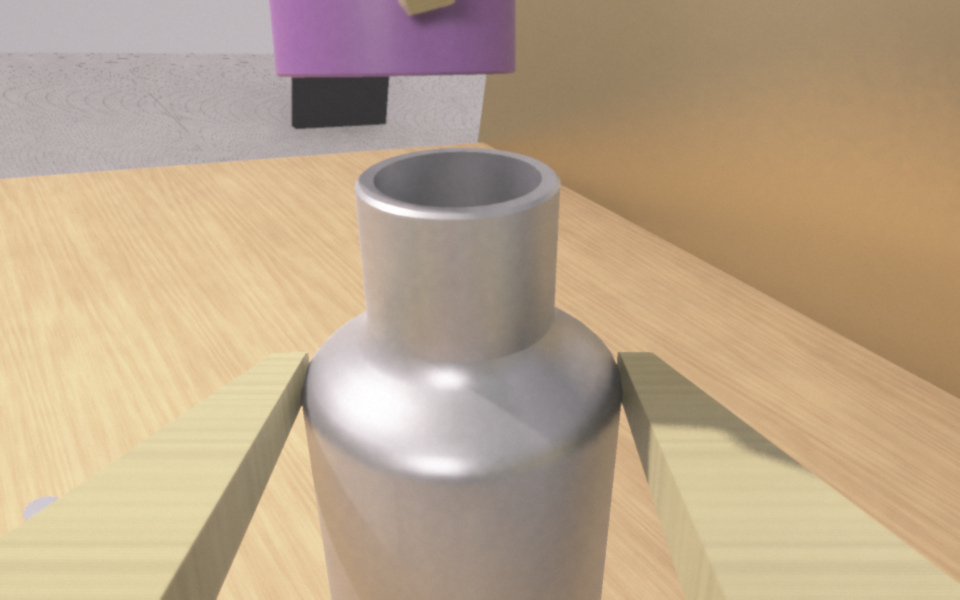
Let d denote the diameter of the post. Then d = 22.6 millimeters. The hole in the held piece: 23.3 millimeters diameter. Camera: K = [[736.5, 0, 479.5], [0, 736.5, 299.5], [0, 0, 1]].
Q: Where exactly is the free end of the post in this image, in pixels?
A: (457, 176)
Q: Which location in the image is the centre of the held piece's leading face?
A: (397, 74)
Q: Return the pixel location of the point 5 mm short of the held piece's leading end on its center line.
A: (395, 26)
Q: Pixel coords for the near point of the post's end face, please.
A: (463, 213)
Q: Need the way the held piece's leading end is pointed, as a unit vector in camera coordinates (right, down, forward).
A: [0.01, 0.95, 0.30]
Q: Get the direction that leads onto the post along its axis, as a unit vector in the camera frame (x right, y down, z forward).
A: [0.01, 0.88, 0.48]
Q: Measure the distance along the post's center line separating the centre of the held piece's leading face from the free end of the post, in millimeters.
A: 10 mm
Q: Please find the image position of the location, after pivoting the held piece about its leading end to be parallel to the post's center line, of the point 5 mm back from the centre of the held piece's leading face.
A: (395, 27)
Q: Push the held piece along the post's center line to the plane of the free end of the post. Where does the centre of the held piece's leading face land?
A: (403, 161)
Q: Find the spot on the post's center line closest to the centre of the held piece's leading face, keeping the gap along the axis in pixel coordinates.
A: (455, 85)
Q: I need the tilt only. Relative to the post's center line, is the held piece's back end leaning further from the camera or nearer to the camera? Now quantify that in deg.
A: Further, 11°
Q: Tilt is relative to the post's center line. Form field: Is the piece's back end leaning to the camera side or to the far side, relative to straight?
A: The back end leans 11° to the far side.
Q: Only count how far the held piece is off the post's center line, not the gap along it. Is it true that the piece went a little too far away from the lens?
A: Yes
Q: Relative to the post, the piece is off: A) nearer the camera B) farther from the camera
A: B
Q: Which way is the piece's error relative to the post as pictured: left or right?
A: Left
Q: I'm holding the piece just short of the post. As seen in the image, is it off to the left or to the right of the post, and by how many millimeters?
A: To the left, 6 mm
